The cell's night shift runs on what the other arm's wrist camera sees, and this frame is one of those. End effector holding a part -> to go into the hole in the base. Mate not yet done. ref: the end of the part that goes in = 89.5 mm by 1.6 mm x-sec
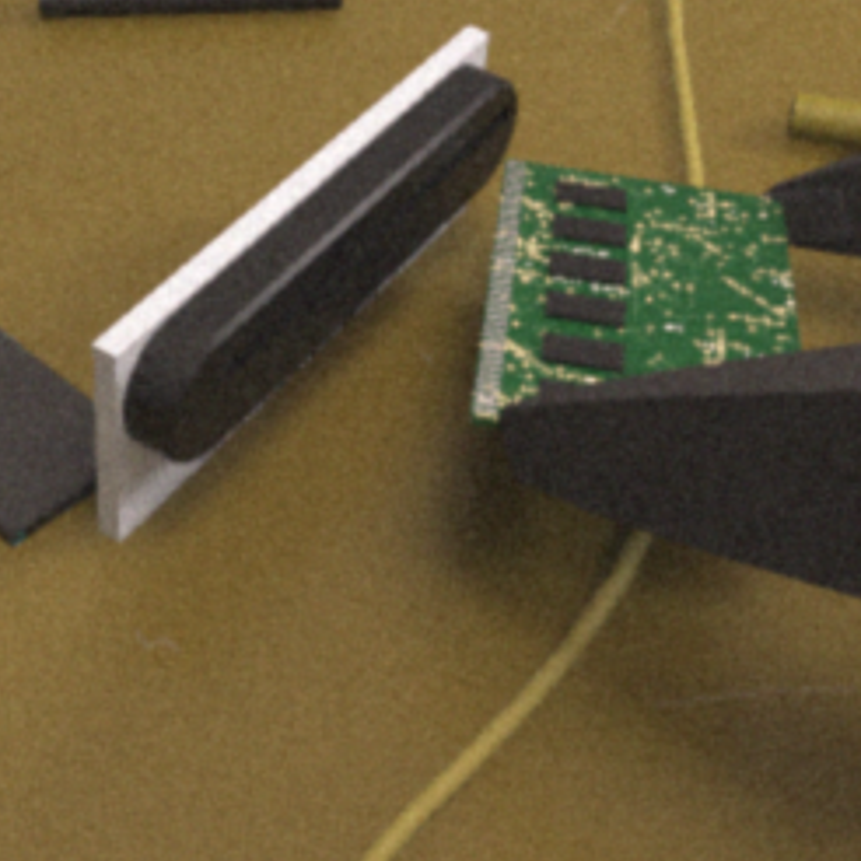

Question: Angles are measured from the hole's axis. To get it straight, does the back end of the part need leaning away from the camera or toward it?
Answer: Toward the camera
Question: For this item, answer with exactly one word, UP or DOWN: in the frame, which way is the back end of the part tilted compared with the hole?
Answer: UP
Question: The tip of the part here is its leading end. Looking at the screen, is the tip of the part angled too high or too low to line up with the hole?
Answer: Too low
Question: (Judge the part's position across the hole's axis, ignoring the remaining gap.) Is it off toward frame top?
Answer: Yes
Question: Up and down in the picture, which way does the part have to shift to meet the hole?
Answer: Down
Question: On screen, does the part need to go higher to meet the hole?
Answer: No
